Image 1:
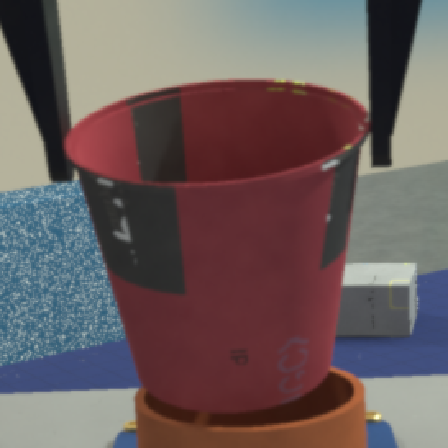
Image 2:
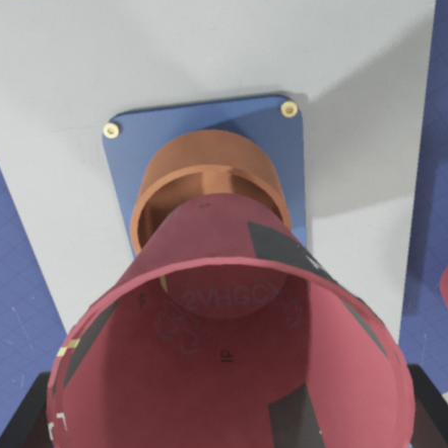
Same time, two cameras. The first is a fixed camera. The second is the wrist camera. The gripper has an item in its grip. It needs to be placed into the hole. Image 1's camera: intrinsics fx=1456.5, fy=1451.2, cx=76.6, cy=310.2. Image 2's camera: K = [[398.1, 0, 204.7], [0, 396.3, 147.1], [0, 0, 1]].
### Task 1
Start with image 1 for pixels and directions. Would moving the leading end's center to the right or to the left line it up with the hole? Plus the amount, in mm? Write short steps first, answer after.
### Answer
Leading end at [233, 363], hole at [248, 392]
Gap along the axis ≈ 6.3 mm
Pushed straight in, it lands at [234, 385]
Its miss has a component of 13.3 px to the left
Scale that way ≈ 3.85 px/mm
Offset = 13.3 / 3.85 = 3.5 mm
Final answer: 3.5 mm right
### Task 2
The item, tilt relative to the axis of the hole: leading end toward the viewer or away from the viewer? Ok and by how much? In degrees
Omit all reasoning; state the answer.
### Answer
12° away
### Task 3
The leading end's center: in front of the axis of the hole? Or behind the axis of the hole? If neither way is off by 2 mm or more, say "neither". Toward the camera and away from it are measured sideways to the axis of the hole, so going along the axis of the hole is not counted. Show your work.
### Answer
Image 1: leading end at [233, 363], hole at [248, 392]
Image 2: leading end at [222, 258], hole at [210, 235]
Let g be the gap along the axis, d the offset away from image 1's camera, and s the offset to the right in image 1
s ≈ -3.4 mm
In image 1 it looks 7.9 mm out along the axis: 0.95 g + 0.31 d = 7.9
In image 2 it looks 8.2 mm out along the axis: 0.62 g + 0.78 d + 0.11 s = 8.2
Solving: g = 6.4 mm, d = 5.9 mm
Final answer: Behind
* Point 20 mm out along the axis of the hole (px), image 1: [244, 318]
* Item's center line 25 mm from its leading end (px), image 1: [226, 277]
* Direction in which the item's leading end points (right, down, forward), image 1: [0.12, 0.89, 0.44]
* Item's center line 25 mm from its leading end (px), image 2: [223, 300]
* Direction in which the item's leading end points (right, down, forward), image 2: [0.02, -0.23, 0.97]
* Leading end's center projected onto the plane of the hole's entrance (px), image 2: [221, 247]
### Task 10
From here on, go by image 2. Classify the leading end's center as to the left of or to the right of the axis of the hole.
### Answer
Right
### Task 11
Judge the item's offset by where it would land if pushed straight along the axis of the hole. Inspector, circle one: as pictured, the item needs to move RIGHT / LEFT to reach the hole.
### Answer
Left
